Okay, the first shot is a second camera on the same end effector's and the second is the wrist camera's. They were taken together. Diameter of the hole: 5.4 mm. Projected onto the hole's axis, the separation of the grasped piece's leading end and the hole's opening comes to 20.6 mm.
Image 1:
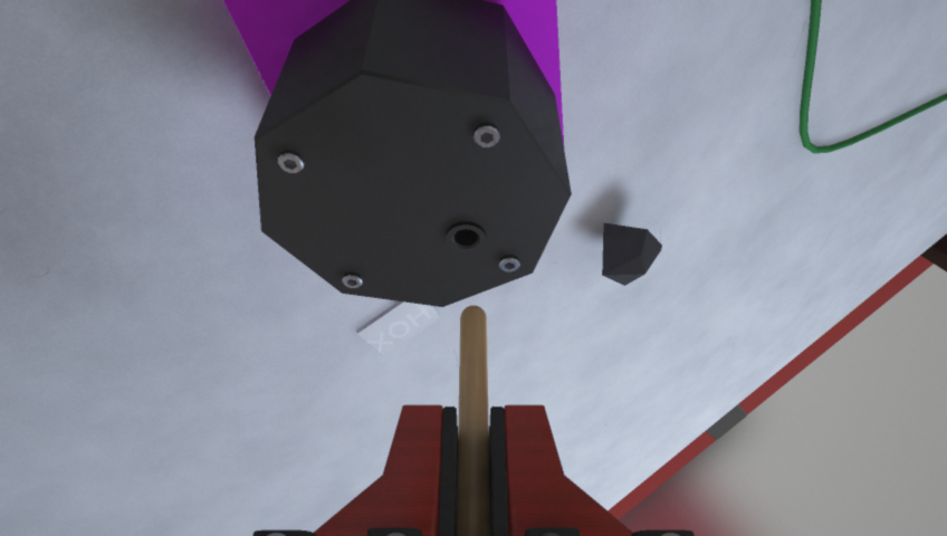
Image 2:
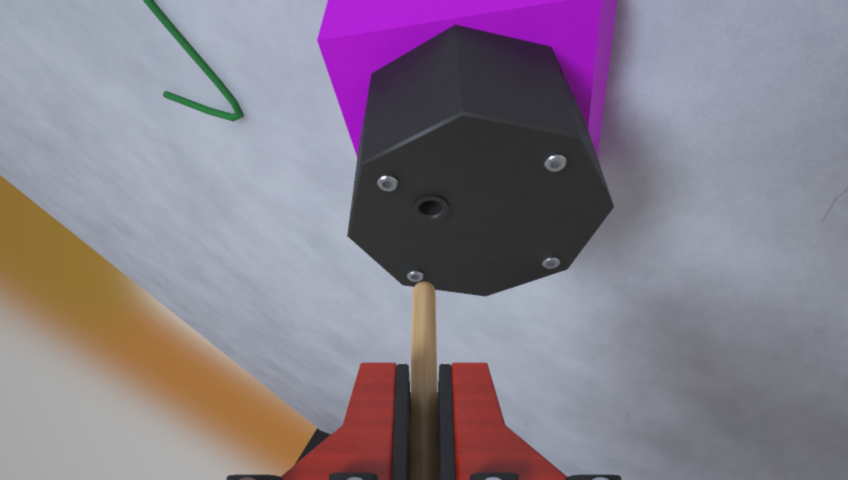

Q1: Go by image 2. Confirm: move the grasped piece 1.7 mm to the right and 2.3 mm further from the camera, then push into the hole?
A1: No. That move goes the wrong way. Shift the grasped piece 1.7 mm to the right and 2.3 mm nearer to the camera. Then slide it straight in.
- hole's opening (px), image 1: (465, 239)
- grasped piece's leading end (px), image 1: (473, 308)
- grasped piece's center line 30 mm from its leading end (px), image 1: (473, 458)
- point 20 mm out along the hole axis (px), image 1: (465, 312)
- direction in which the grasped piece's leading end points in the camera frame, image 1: [0.00, -0.76, 0.65]
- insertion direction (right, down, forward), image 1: [0.00, -0.76, 0.65]
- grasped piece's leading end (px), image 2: (423, 283)
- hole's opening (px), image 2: (430, 209)
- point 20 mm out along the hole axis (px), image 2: (431, 275)
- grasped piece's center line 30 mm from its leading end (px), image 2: (423, 417)
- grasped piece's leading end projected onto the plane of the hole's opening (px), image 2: (423, 216)
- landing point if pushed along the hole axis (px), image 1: (473, 232)
